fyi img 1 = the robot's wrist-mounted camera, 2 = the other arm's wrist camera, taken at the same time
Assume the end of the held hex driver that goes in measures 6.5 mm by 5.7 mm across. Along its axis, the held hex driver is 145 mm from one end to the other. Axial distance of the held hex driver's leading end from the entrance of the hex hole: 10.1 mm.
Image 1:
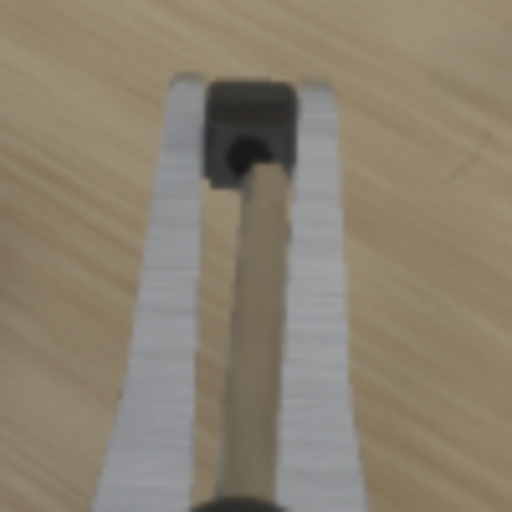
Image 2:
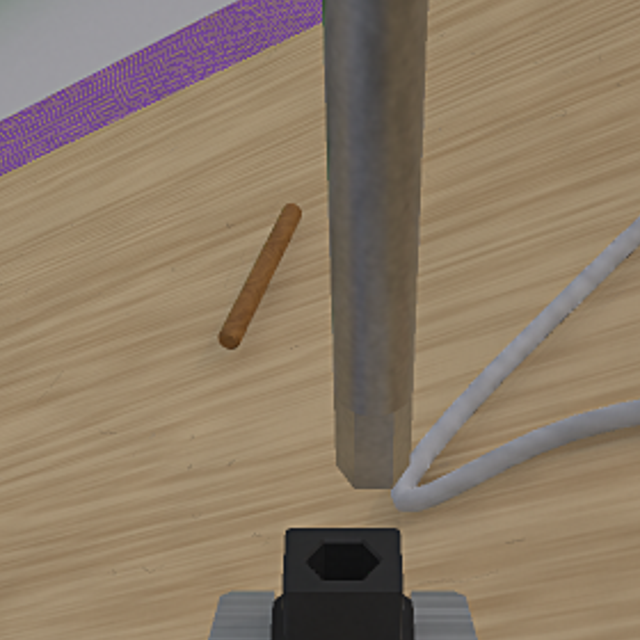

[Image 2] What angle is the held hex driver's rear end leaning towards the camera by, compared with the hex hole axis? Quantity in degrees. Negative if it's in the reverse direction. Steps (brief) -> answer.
If it were straight, the held hex driver would be seen about 57° from end-on
It's seen about 41° from end-on
Its rear end leans 57 - 41 = 16° closer to the camera, so its tip points farther from the camera
So: +16
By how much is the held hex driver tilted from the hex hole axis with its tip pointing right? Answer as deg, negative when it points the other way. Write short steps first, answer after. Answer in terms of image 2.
Tip at (373,467)
30 mm back along its center line: (374,183)
If it were straight, that would be at (378,125)
The difference has a component of 4.9 px left
At about 13.92 px/mm, that's 4.9 / 13.92 = 0.4 mm
Its rear end leans asin(0.4 / 30) = 1° that way, so its tip points right
So: +1
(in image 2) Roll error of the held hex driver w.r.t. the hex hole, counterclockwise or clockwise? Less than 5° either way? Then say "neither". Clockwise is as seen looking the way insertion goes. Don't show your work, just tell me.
neither
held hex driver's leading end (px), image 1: (267,179)
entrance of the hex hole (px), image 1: (249,158)
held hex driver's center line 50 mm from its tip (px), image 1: (251,412)
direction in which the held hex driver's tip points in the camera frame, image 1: [0.09, -0.71, 0.69]
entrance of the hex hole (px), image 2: (342,558)
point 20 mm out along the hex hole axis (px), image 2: (342,367)
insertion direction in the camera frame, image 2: [0.00, 0.78, 0.62]
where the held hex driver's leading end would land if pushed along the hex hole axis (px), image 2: (371,559)
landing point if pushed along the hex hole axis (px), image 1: (267,160)
